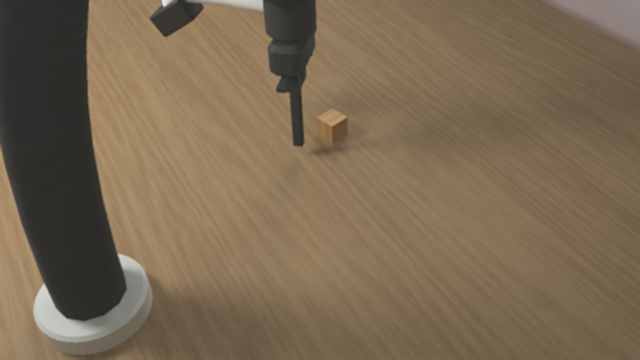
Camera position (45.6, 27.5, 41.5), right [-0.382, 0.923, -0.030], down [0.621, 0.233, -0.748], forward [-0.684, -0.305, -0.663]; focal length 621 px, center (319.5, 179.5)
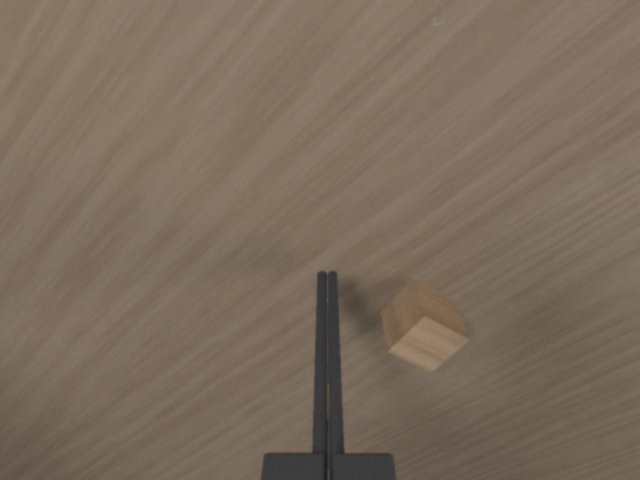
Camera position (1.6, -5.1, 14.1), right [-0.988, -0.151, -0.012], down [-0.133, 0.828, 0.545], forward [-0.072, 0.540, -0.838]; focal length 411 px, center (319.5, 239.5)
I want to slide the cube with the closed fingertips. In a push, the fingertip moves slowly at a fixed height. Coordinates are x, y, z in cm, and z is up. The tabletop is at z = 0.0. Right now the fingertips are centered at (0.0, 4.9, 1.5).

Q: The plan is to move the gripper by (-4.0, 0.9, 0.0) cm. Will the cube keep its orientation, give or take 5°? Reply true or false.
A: false
